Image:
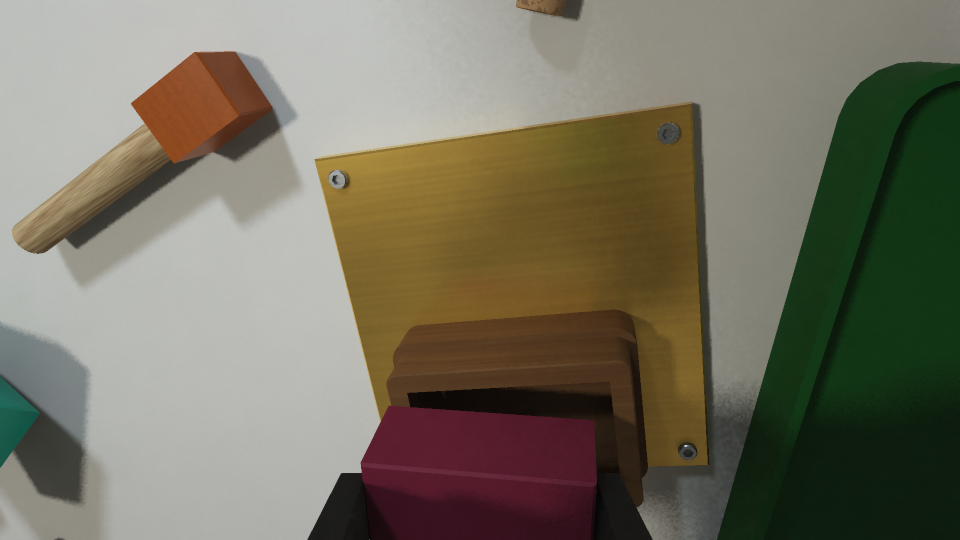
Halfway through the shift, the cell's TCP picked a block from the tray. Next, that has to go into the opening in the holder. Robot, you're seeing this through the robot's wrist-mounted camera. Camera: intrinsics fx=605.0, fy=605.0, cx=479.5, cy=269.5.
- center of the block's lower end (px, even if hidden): x=490, y=463
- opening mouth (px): x=514, y=442
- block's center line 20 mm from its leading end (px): x=476, y=530
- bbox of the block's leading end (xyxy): [392, 406, 591, 519]
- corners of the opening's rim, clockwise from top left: x=407, y=392, x=610, y=381, x=621, y=493, x=430, y=496
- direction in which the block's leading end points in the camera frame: [0.15, -0.37, 0.92]
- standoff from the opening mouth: 5 mm
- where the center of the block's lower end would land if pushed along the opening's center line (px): x=493, y=449
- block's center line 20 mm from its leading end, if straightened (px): x=474, y=528
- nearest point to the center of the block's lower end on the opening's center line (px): x=511, y=457

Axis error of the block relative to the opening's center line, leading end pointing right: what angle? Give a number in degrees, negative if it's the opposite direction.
-1

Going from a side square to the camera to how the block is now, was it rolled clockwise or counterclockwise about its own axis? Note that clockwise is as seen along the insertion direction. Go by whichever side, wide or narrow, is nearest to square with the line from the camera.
counterclockwise

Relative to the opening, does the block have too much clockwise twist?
Yes.

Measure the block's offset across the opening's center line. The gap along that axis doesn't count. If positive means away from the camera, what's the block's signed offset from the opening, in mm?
+3 mm

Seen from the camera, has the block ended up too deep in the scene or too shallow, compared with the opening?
Too deep

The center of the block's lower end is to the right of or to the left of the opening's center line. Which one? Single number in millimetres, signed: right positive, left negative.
-4

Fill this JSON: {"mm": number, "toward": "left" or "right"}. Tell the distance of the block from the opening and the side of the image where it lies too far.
{"mm": 4, "toward": "left"}
